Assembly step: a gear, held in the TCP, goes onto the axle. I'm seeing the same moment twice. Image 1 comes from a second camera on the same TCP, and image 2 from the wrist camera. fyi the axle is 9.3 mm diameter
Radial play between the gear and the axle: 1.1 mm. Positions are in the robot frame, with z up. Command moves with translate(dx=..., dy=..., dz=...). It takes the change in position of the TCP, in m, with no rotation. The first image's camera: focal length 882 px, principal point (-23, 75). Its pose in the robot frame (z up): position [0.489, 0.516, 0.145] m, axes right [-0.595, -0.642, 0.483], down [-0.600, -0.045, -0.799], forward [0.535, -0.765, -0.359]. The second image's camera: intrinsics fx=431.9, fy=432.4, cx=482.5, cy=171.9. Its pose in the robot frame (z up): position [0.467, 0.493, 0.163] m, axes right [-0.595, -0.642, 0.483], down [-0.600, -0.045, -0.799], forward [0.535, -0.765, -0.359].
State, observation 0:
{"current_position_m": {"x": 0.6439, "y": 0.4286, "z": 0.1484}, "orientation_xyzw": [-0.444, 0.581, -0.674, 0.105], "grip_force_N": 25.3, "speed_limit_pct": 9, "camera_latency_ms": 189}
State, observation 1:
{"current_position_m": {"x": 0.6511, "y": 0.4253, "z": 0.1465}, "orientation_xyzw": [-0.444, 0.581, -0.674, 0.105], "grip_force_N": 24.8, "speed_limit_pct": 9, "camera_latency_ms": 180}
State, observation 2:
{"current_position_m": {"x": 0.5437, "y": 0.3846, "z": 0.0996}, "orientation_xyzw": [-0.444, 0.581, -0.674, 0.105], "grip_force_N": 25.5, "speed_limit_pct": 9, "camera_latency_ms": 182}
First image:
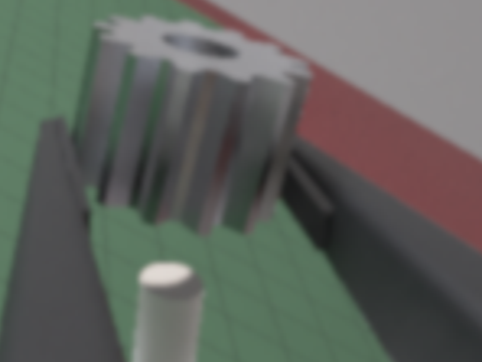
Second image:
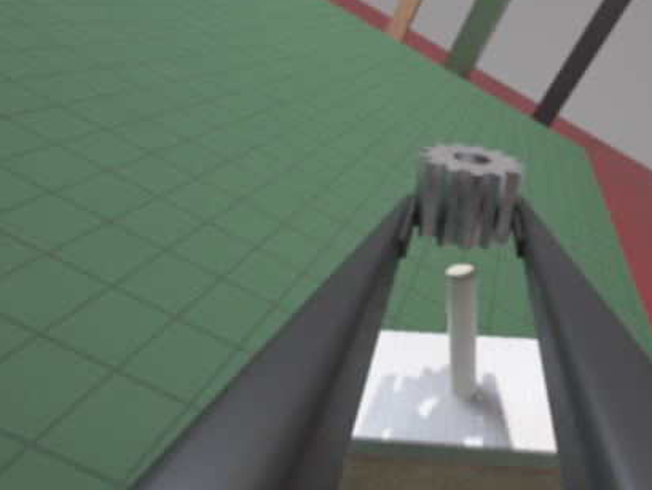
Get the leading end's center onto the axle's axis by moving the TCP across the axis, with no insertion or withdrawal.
translate(dx=-0.0060, dy=0.0055, dz=0.0004)

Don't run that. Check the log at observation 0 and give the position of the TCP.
{"x": 0.6439, "y": 0.4286, "z": 0.1484}

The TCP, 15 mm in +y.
translate(dx=0.0000, dy=0.0150, dz=0.0000)
